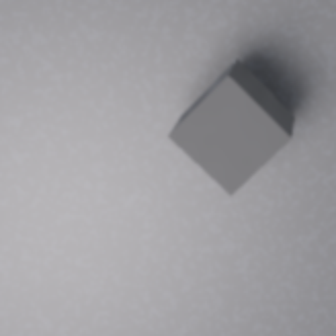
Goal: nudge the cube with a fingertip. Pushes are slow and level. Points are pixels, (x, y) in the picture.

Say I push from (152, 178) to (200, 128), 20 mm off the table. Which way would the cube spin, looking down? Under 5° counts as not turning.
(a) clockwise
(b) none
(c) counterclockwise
a
